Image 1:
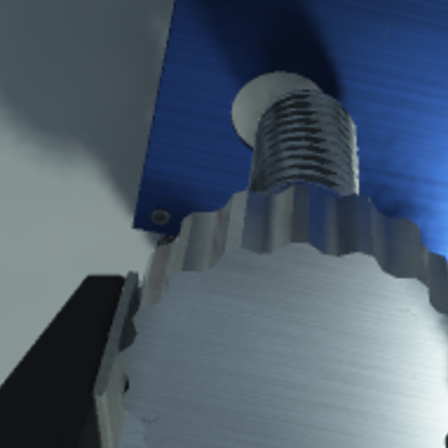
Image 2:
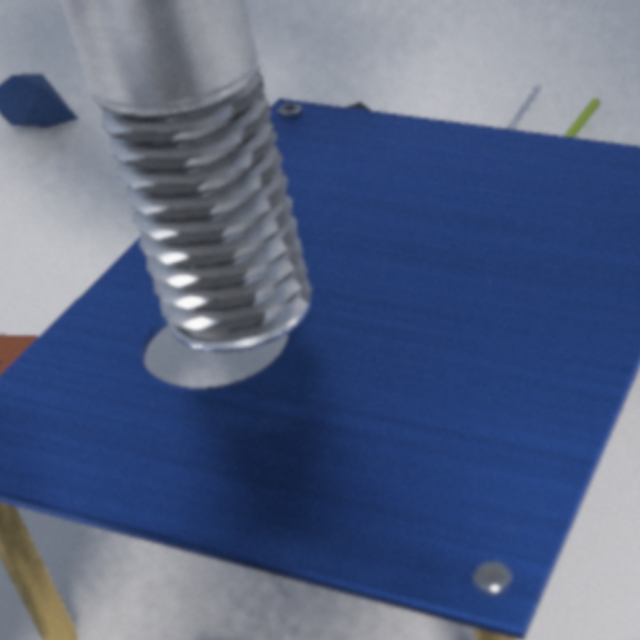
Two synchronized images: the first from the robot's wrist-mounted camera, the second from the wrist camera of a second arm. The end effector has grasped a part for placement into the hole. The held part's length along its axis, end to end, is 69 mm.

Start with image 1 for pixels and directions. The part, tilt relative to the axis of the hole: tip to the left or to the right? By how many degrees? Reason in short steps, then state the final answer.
Tip at [306, 132]
50 mm back along its center line: [299, 294]
If it were straight, that would be at [312, 301]
The difference has a component of 12.8 px to the left
At about 6.55 px/mm, that's 12.8 / 6.55 = 2.0 mm
Its tail end leans asin(2.0 / 50) = 2° that way, so its tip points to the right
Answer: right, 2°
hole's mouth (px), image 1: [281, 116]
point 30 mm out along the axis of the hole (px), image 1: [280, 203]
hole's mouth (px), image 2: [214, 340]
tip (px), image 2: [240, 312]
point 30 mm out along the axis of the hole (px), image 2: [161, 139]
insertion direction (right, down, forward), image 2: [0.05, 0.69, 0.72]
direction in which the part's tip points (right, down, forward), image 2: [0.09, 0.71, 0.69]
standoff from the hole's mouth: 5.2 mm
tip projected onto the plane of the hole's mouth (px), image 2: [248, 343]
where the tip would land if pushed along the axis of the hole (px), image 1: [305, 118]
